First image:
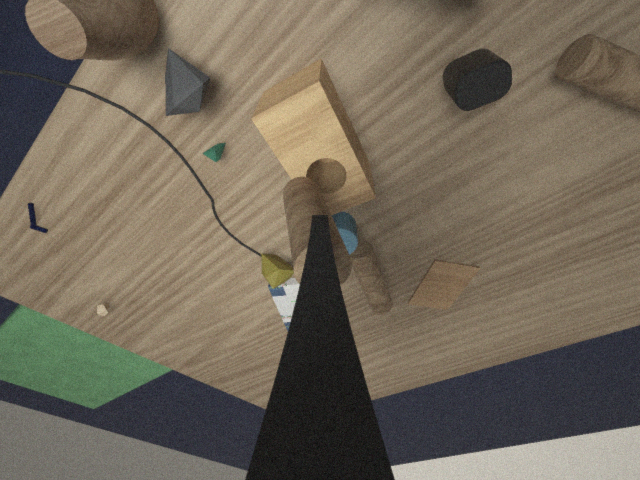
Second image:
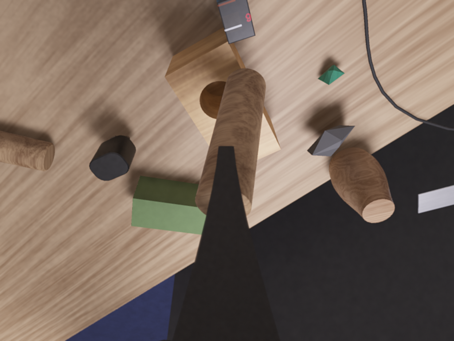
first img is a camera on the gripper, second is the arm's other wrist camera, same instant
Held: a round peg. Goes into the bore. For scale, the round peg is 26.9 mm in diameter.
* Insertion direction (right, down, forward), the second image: [-0.03, -0.57, 0.82]
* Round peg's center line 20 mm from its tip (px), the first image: [304, 204]
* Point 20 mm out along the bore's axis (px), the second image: [220, 112]

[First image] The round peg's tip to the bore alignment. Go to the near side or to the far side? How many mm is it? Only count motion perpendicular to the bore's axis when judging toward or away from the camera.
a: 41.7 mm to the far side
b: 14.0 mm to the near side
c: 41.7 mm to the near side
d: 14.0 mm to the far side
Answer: b

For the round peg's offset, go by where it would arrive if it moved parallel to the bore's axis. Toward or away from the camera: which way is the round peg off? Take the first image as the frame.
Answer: Away from the camera
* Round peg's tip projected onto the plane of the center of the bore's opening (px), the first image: [301, 191]
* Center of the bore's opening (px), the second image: [219, 100]

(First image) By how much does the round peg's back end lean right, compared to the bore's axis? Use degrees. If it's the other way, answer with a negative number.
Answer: 9

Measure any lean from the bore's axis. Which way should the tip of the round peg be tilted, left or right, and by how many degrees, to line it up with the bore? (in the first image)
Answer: Right, 9 degrees
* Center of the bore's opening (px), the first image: [326, 176]

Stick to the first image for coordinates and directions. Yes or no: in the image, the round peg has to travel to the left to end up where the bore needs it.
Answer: No

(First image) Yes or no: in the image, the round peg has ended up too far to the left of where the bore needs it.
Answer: Yes
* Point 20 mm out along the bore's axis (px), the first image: [325, 192]
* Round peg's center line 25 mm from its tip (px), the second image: [241, 108]
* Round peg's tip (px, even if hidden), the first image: [301, 194]
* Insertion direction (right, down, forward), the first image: [0.03, -0.68, 0.74]

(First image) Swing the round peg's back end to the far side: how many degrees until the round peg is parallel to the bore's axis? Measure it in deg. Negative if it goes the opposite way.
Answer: 15

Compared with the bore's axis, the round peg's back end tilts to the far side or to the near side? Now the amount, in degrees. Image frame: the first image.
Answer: Near side, 15°
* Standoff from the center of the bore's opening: 3.8 mm
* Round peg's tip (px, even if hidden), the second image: [246, 85]
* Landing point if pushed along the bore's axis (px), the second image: [245, 83]

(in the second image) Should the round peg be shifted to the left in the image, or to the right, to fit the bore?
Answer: It should be shifted to the left.
